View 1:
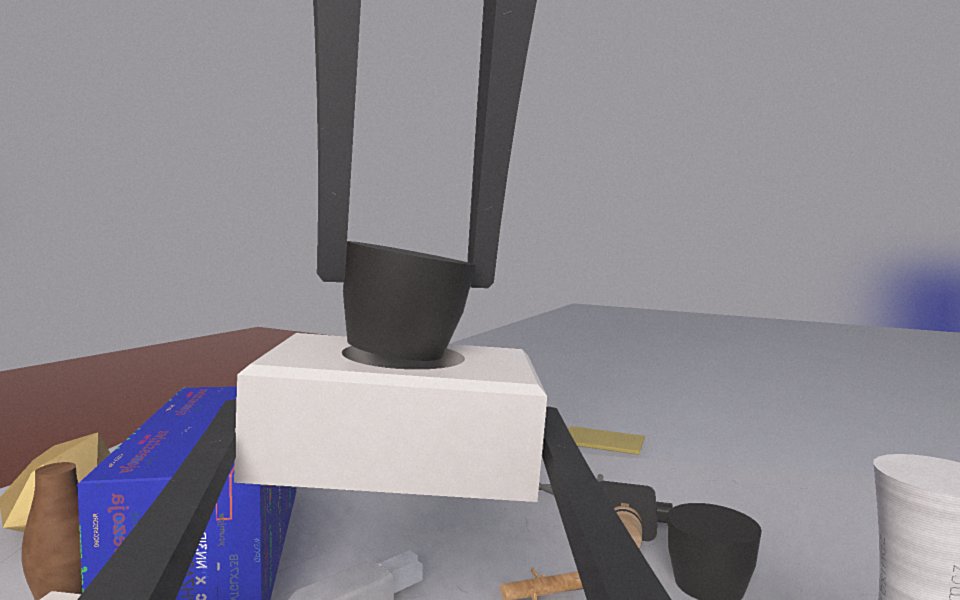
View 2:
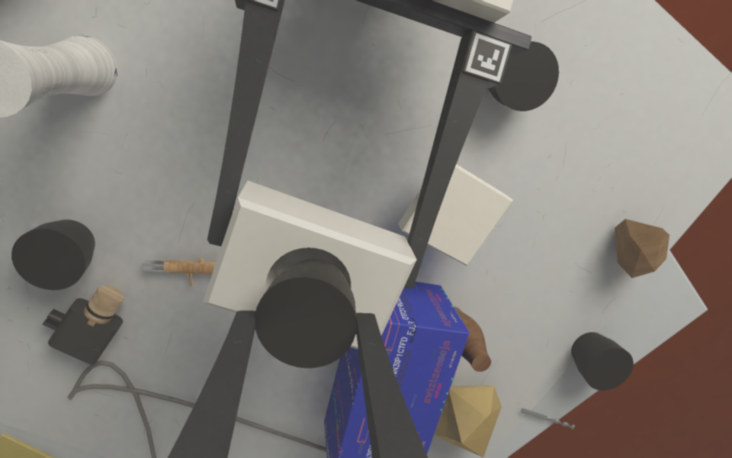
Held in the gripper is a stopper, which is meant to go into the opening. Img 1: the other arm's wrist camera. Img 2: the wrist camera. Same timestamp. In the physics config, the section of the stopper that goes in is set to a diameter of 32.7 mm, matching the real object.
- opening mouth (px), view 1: [403, 354]
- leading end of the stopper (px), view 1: [395, 348]
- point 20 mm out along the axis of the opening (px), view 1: [408, 281]
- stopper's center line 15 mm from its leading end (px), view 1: [405, 294]
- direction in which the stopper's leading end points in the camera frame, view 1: [-0.18, 0.98, 0.08]
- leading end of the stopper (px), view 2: [314, 289]
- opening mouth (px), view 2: [308, 287]
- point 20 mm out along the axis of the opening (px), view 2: [307, 312]
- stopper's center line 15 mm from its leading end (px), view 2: [309, 308]
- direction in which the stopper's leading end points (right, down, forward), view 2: [0.02, -0.32, 0.95]
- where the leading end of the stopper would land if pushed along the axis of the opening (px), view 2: [314, 288]
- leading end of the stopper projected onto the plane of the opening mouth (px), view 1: [395, 354]
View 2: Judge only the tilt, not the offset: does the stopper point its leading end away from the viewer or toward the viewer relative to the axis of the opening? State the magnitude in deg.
0 deg
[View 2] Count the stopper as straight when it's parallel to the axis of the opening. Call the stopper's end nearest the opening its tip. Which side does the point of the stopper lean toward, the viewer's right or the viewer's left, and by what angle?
The viewer's right, 6°
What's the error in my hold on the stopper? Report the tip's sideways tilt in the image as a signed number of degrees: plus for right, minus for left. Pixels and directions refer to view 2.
6°
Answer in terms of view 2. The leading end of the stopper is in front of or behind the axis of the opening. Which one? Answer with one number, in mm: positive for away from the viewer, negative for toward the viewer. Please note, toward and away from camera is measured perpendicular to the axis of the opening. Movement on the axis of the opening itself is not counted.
+0.3
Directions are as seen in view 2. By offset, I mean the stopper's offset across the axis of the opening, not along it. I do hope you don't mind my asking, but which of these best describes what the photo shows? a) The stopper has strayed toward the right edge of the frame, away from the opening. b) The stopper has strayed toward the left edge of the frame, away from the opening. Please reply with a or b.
a
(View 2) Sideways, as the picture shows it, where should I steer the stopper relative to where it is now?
Further left
